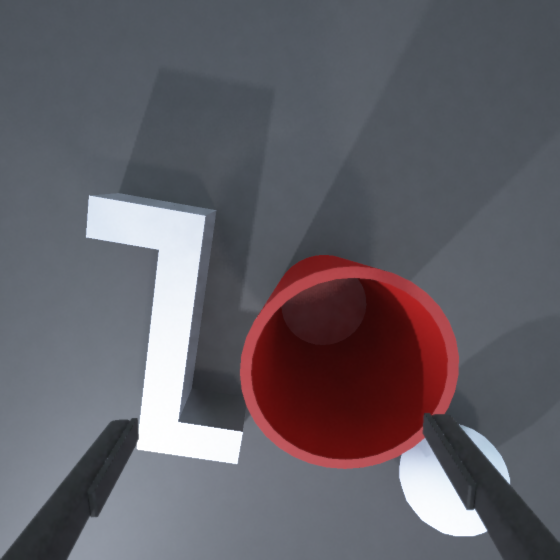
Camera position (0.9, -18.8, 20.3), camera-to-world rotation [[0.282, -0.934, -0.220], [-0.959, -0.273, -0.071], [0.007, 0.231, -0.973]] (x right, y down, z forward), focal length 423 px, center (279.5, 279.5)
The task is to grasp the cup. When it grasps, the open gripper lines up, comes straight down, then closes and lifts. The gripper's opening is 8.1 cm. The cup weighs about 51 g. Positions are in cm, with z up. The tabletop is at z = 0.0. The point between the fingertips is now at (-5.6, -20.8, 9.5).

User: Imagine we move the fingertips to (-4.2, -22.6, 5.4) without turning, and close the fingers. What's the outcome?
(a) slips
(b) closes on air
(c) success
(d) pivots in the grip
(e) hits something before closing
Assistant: c

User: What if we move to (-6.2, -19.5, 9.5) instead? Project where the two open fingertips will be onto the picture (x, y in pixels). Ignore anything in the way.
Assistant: (90, 434) and (372, 429)
